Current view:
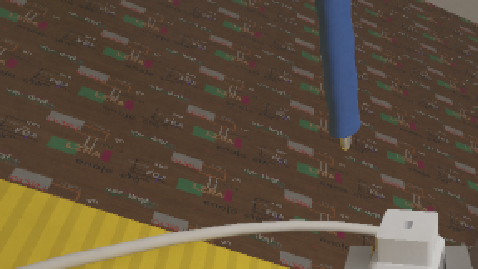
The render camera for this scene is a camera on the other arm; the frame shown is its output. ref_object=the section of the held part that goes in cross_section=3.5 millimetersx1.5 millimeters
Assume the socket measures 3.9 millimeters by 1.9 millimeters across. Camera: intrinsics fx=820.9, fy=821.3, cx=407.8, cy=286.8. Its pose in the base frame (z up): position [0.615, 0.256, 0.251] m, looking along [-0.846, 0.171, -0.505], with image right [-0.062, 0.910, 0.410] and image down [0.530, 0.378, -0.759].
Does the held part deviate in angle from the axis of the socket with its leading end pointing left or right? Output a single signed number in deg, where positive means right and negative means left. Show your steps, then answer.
Leading end at [346, 147]
20 mm back along its center line: [338, 56]
If it were straight, that would be at [341, 52]
The difference has a component of 3.6 px left
At about 5.09 px/mm, that's 3.6 / 5.09 = 0.7 mm
Its back end leans asin(0.7 / 20) = 2° that way, so its leading end points right
Answer: 2
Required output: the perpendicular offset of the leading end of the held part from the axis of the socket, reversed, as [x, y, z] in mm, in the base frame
[10.9, 12.3, 5.6]
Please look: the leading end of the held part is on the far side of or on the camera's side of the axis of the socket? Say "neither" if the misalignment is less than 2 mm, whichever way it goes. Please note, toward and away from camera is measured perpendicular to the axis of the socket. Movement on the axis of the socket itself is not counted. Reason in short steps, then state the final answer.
Leading end at [346, 147], socket at [407, 224]
Gap along the axis ≈ 12.3 mm
Pushed straight in, it lands at [349, 200]
Its miss has a component of 26.1 px away from the camera
Scale that way ≈ 2.13 px/mm
Offset = 26.1 / 2.13 = 12.3 mm
Answer: far side
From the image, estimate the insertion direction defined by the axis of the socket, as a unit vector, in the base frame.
[0.00, 0.42, -0.91]
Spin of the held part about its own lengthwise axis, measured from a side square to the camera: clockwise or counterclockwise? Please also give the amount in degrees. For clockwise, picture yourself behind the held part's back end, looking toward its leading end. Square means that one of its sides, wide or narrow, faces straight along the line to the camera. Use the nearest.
Hard to tell from this view: probably between 62° clockwise and 16° clockwise. A closer look or another angle would help.
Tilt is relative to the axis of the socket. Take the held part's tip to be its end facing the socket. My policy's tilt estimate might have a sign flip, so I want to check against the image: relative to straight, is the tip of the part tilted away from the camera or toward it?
The tip is tilted away from the camera.
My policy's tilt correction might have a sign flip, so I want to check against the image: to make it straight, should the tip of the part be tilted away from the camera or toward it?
The tip should be tilted toward the camera.
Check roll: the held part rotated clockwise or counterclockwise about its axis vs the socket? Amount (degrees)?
Unclear from this view: somewhere between 34° clockwise and 12° counterclockwise. A closer look or another angle would help.
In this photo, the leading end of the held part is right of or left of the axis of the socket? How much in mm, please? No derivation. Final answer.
12.3 mm left
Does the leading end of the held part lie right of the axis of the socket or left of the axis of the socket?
left
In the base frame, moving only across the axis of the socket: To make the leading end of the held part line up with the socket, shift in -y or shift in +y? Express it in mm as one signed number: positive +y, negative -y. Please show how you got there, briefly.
Move right ≈ 12.3 mm, along [-0.11, 0.90, 0.41]
Move away from the camera ≈ -12.3 mm, along [-0.99, -0.10, -0.04]
y: 12.3 × 0.9 + -12.3 × -0.1 = 12.3 mm
Answer: 12.3
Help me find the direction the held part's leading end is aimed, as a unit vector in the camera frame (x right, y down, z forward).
[0.04, 0.79, 0.61]
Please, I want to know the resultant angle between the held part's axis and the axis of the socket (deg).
6
